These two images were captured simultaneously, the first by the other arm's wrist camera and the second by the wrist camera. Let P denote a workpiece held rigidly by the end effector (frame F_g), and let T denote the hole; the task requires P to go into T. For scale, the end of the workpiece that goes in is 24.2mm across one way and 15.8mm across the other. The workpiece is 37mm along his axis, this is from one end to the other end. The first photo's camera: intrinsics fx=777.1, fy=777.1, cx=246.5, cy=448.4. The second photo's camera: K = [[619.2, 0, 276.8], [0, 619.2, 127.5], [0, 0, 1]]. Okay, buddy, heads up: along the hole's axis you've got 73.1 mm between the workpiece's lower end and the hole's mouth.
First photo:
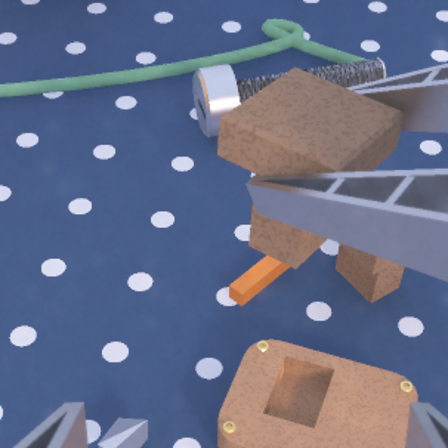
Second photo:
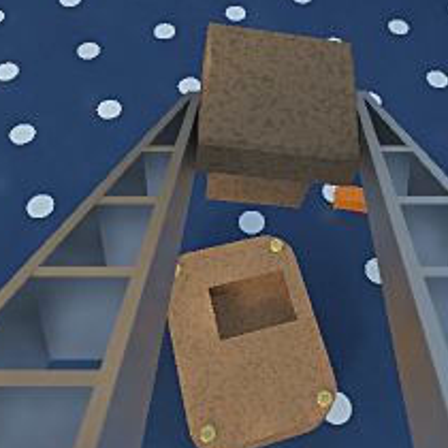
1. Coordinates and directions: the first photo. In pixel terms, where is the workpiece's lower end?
(294, 236)
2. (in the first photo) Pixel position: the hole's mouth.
(299, 391)
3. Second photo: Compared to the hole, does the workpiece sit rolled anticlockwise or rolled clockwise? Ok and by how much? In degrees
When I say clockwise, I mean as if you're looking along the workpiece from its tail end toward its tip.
clockwise, 16 degrees
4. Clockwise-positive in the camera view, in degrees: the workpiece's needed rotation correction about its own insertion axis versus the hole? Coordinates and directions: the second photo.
-16°
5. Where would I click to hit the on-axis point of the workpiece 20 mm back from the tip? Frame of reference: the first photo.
(304, 174)
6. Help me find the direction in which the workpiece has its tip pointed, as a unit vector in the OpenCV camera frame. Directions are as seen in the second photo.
[-0.20, 0.59, 0.78]
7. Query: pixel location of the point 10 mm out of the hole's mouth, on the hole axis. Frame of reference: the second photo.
(253, 293)
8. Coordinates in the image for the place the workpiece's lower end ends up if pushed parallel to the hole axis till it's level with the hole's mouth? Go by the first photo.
(279, 385)
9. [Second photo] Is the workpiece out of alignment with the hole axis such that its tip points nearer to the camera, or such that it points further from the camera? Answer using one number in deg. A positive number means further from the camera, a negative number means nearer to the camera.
-1
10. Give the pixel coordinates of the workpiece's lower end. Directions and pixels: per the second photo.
(253, 177)
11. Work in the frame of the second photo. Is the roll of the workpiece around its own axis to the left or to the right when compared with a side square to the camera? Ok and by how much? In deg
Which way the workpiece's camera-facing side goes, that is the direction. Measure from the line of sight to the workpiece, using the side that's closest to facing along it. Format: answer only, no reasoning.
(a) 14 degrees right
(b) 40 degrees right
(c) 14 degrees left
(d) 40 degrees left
a
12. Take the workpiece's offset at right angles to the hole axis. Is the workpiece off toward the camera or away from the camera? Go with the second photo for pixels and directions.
away from the camera
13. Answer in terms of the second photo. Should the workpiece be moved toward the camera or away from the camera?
toward the camera
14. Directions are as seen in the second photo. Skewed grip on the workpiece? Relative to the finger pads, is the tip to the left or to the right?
left
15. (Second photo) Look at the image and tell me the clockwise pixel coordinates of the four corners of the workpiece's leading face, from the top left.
(209, 147), (297, 157), (299, 208), (205, 198)
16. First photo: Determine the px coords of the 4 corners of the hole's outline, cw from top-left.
(285, 355), (334, 369), (314, 428), (263, 413)
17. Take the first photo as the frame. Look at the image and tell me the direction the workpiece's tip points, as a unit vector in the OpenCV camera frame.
[-0.08, 0.61, 0.79]
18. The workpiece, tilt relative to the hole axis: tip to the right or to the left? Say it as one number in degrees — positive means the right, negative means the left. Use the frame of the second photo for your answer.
-7
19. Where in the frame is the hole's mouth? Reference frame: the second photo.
(252, 303)
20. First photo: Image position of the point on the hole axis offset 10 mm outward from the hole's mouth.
(301, 374)
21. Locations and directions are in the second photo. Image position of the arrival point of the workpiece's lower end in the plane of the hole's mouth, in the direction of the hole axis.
(246, 283)
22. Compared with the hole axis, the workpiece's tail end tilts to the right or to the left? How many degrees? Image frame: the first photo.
right, 3 degrees
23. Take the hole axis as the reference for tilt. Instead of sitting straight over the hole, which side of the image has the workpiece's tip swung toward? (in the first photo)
Left
